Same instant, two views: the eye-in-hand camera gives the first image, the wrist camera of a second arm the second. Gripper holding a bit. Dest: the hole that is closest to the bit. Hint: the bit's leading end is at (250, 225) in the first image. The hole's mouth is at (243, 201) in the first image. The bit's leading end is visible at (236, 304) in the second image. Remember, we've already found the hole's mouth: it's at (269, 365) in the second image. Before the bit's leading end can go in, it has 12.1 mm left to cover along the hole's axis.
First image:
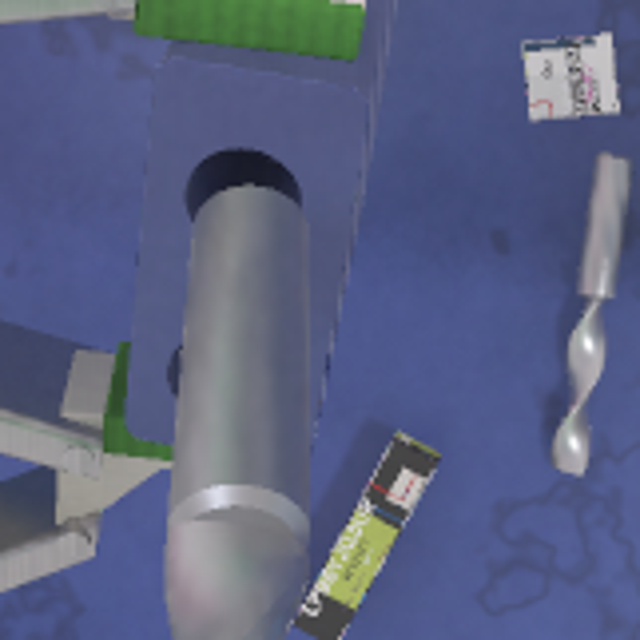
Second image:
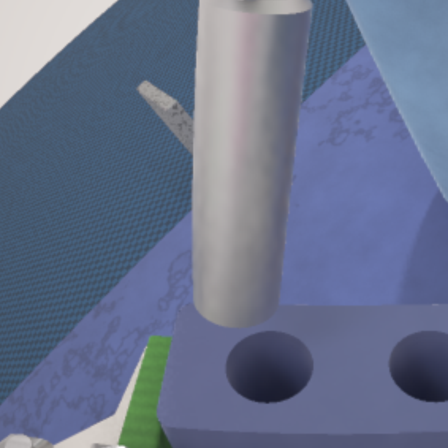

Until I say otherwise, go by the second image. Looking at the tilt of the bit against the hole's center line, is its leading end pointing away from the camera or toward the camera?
toward
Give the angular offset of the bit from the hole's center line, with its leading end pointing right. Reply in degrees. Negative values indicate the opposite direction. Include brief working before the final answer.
Leading end at (236, 304)
30 mm back along its center line: (247, 108)
If it were straight, that would be at (206, 125)
The difference has a component of 42.6 px right
At about 8.9 px/mm, that's 42.6 / 8.9 = 4.8 mm
Its back end leans asin(4.8 / 30) = 9° that way, so its leading end points left
Answer: -9
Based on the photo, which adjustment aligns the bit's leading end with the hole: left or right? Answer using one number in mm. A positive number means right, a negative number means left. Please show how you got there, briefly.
Leading end at (236, 304), hole at (269, 365)
Gap along the axis ≈ 12.1 mm
Pushed straight in, it lands at (245, 352)
Its miss has a component of 21.3 px left
Scale that way ≈ 6.44 px/mm
Offset = 21.3 / 6.44 = 3.3 mm
Answer: 3.3
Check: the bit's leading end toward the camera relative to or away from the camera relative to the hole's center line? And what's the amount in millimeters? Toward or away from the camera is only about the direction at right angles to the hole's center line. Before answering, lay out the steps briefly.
The second image: leading end at (236, 304), hole at (269, 365)
The first image: leading end at (250, 225), hole at (243, 201)
Let g be the gap along the axis, d the offset away from the second image's camera, and s the offset to the right in the second image
s ≈ -3.3 mm
In the second image it looks 9.3 mm out along the axis: 0.56 g + 0.83 d + 0.03 s = 9.3
In the first image it looks 2.1 mm out along the axis: 0.49 g - 0.35 d + 0.8 s = 2.1
Solving: g = 12.0 mm, d = 3.2 mm
Answer: away, 3.2 mm
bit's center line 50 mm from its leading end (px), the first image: (236, 599)
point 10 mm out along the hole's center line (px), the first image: (228, 244)
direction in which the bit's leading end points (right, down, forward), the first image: [0.02, -0.68, 0.73]
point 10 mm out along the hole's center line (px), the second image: (263, 326)
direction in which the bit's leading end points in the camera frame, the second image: [-0.13, 0.87, 0.48]
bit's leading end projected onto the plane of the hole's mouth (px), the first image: (267, 175)
